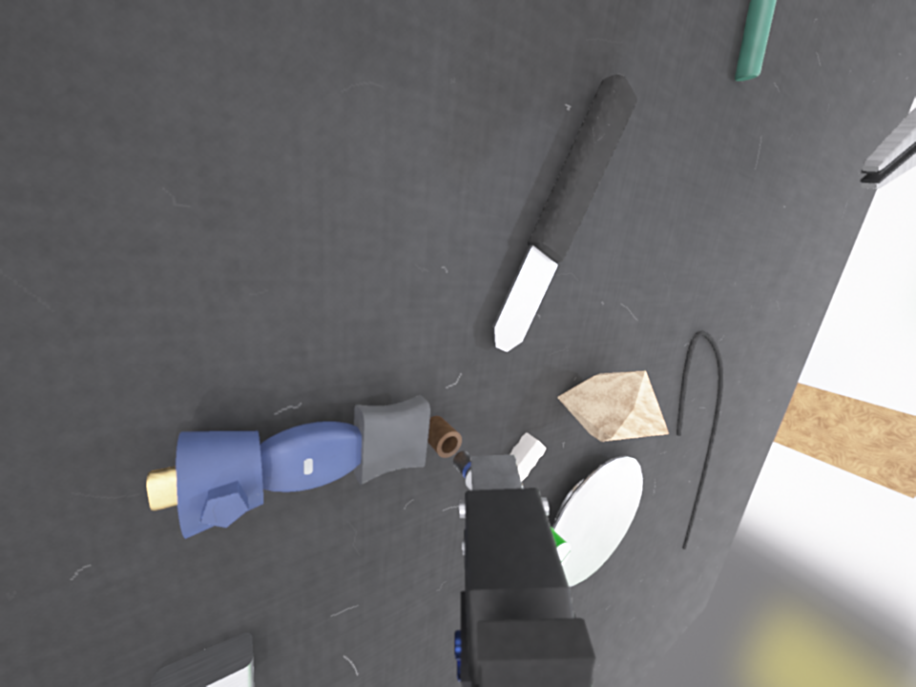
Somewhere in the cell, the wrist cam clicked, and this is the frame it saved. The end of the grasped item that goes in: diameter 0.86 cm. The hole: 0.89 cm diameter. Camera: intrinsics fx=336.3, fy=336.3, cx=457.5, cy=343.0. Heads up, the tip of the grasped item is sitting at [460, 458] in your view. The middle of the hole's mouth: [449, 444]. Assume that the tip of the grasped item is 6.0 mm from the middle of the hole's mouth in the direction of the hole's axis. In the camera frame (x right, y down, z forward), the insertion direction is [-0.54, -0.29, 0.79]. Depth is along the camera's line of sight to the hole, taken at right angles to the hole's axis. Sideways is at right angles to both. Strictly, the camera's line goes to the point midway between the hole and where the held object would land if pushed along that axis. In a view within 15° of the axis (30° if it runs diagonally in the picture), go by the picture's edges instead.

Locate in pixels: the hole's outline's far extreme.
[454, 449]
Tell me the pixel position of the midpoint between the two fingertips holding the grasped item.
[493, 484]
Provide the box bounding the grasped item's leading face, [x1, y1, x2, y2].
[452, 450, 466, 465]
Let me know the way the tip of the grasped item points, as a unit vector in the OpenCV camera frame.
[-0.54, -0.29, 0.79]
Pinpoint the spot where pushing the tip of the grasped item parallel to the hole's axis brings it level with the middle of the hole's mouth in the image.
[453, 451]
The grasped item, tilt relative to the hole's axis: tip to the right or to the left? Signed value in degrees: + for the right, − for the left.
0.0
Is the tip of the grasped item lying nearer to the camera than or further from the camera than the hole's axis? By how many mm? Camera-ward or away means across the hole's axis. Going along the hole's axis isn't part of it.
further, 4.7 mm
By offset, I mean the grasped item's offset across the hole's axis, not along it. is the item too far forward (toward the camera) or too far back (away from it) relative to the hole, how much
too far back, 4.7 mm
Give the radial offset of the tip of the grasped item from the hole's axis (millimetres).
4.8 mm
